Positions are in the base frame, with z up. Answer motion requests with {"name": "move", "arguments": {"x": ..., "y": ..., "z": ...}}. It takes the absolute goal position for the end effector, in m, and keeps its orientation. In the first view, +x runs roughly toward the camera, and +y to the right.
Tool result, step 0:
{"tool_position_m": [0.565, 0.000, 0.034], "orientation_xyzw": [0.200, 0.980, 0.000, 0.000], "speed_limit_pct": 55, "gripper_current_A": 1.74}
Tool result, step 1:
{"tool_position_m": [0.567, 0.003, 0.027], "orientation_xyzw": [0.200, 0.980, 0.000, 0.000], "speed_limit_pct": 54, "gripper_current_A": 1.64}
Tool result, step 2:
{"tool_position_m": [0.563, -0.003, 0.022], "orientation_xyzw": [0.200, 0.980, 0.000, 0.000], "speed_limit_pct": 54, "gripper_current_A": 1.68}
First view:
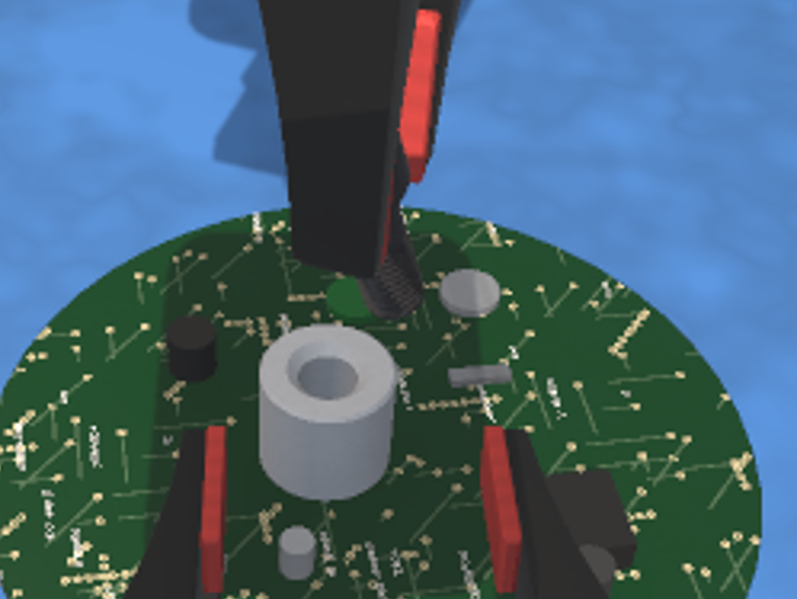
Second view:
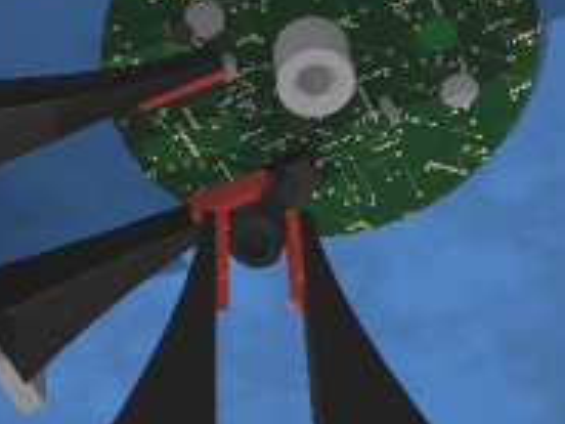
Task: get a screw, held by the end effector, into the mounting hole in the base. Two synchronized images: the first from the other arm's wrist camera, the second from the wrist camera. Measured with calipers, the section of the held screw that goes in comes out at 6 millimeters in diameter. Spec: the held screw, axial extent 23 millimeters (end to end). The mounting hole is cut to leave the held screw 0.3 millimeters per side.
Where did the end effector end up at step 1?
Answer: [0.567, 0.003, 0.027]
